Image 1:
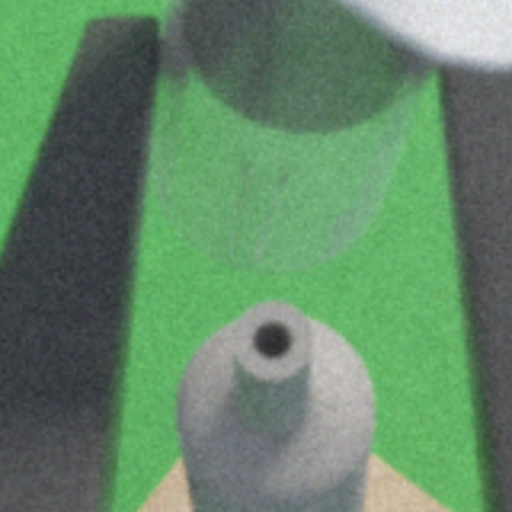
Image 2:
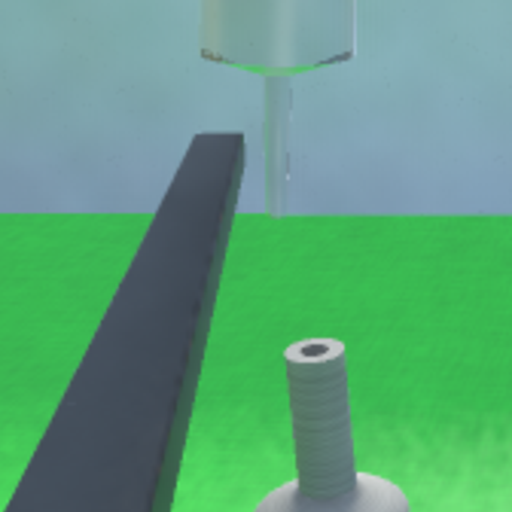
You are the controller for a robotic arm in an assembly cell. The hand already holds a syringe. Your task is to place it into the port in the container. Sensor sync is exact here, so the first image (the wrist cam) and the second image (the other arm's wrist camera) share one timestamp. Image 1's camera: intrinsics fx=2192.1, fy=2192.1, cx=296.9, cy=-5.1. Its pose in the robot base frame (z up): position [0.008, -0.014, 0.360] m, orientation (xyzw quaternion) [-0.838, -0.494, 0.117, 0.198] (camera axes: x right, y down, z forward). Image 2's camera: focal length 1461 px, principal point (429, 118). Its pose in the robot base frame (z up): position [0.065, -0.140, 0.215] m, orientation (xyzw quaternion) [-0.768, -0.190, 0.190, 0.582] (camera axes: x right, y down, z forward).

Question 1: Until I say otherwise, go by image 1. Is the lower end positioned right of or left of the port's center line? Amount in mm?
2.4 mm left
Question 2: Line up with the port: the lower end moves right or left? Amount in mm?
2.4 mm right
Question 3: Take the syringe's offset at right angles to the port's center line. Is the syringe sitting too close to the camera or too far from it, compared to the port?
Too far
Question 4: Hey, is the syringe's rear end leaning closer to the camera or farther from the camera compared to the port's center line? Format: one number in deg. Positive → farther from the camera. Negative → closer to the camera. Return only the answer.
-0.4
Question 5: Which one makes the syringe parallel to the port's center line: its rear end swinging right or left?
left
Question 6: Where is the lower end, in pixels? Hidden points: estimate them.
(245, 247)
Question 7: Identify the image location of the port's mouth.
(272, 340)
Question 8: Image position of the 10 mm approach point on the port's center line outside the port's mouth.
(271, 310)
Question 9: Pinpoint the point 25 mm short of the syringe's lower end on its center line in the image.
(269, 153)
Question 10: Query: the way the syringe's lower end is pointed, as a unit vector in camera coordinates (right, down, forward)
[-0.11, 0.44, 0.89]
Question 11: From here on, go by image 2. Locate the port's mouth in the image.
(314, 350)
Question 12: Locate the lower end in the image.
(276, 215)
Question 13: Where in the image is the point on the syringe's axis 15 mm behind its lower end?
(277, 114)
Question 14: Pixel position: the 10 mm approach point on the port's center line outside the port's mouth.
(308, 286)
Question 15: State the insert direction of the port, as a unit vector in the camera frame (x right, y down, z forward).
[0.07, 0.97, 0.25]
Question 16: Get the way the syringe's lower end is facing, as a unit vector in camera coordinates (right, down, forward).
[-0.02, 0.98, 0.20]
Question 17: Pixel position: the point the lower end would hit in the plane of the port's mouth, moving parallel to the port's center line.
(290, 347)
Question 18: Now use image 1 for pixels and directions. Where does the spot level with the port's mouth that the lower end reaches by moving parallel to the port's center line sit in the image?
(249, 312)
